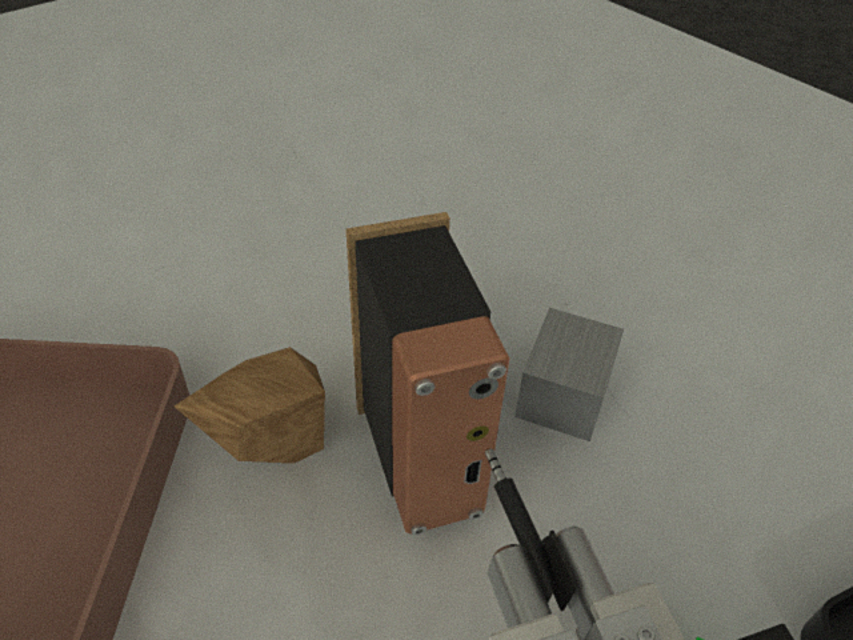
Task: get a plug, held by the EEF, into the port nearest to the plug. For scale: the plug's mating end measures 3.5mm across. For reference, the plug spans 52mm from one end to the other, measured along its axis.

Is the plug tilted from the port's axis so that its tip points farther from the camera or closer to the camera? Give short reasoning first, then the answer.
If it were straight, the plug would be seen about 59° from end-on
It's seen about 65° from end-on
Its tail end leans 65 - 59 = 6° farther from the camera, so its tip points closer to the camera
Answer: Closer

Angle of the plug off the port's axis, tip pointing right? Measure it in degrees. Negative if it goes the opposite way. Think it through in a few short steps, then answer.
Tip at (488, 450)
30 mm back along its center line: (521, 523)
If it were straight, that would be at (519, 521)
The difference has a component of 1.0 px right
At about 2.93 px/mm, that's 1.0 / 2.93 = 0.3 mm
Its tail end leans asin(0.3 / 30) = 1° that way, so its tip points left
Answer: -1

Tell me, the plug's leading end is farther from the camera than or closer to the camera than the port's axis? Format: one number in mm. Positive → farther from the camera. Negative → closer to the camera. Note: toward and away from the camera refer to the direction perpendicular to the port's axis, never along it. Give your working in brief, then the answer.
Tip at (488, 450), port at (477, 433)
Gap along the axis ≈ 11.1 mm
Pushed straight in, it lands at (477, 426)
Its miss has a component of 6.2 px closer to the camera
Scale that way ≈ 1.43 px/mm
Offset = 6.2 / 1.43 = 4.3 mm
Answer: -4.3
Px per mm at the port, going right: 2.6
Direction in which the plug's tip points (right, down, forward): [-0.34, -0.74, 0.59]
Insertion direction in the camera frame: [-0.31, -0.69, 0.66]
